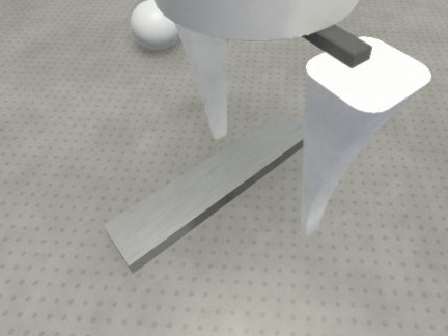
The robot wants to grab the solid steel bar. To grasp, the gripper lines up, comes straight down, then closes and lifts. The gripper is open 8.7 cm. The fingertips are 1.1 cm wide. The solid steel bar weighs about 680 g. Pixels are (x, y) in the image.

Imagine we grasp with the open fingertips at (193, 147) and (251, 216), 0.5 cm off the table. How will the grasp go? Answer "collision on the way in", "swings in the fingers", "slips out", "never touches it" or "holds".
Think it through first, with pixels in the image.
Way in: clear.
The fingers overlap it by 0.7 cm from their tips.
Width at the pads: 4.0 cm
Once gripped, the pads press on it about 5° from head-on.
Weight: about 680 g
Center of mass: (219, 178), 0.1 cm horizontally from the middle of where it's gripped
The pads can hold that.
Answer: holds
